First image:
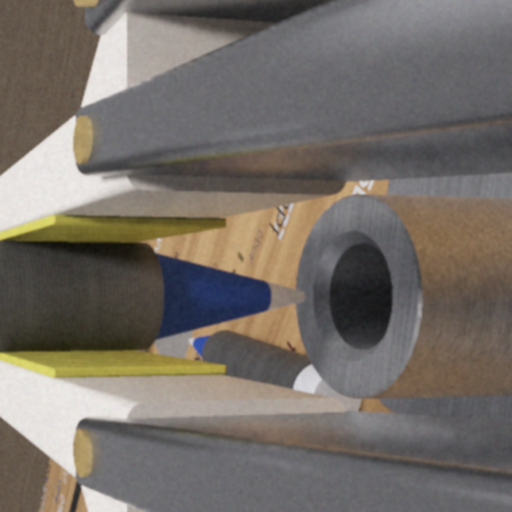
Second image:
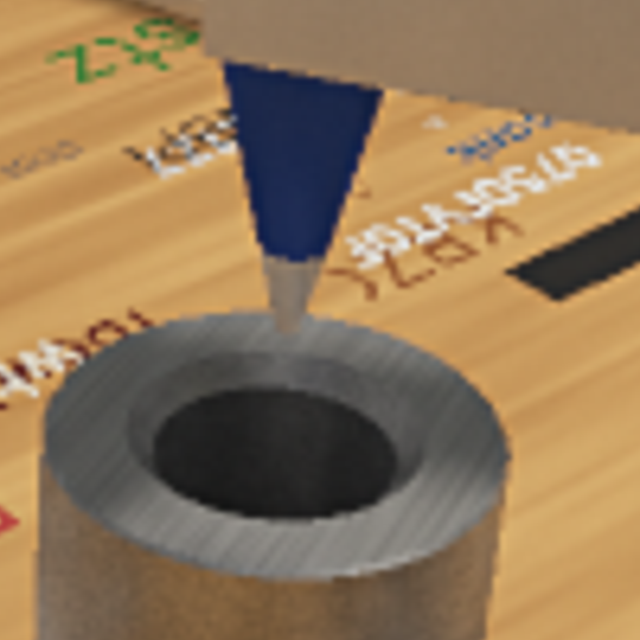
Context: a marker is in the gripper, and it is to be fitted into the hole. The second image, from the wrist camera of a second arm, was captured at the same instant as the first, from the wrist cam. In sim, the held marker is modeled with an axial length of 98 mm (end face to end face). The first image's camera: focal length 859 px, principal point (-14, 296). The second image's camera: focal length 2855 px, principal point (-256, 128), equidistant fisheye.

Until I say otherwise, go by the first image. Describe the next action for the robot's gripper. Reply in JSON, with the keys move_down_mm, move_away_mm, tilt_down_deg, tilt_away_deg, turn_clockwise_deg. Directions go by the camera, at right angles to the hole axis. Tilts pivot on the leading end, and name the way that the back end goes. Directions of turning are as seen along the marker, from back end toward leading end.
{"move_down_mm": 0.0, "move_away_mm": 0.1, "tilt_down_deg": 0, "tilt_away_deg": 0, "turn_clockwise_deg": 0}
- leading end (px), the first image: (302, 296)
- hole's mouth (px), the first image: (349, 296)
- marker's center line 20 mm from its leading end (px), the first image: (190, 296)
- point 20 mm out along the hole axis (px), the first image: (240, 296)
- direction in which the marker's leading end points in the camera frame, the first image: [0.98, 0.00, 0.19]
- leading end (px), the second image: (287, 328)
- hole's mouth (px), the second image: (276, 432)
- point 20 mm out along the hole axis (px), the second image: (295, 192)
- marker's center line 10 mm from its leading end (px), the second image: (296, 205)
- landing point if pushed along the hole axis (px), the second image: (278, 432)
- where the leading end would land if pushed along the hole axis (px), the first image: (350, 296)
